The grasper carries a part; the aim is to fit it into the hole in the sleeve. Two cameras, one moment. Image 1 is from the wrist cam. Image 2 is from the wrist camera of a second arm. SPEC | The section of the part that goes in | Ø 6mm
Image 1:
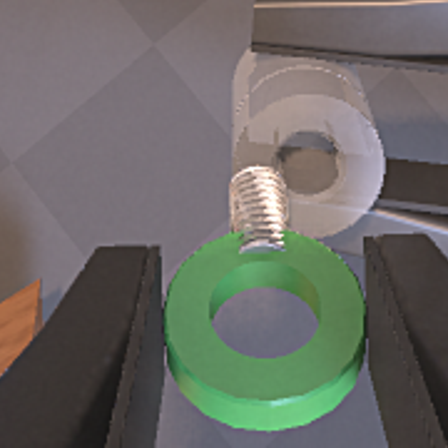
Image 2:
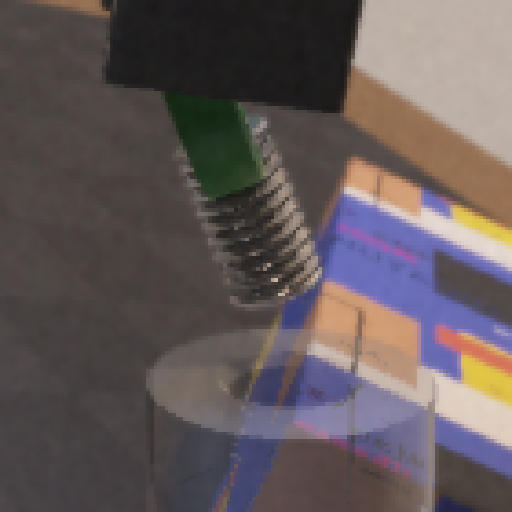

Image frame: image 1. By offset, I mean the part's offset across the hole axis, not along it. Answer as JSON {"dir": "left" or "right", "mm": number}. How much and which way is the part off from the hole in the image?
{"dir": "left", "mm": 5.6}
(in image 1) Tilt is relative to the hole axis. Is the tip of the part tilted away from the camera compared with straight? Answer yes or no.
no
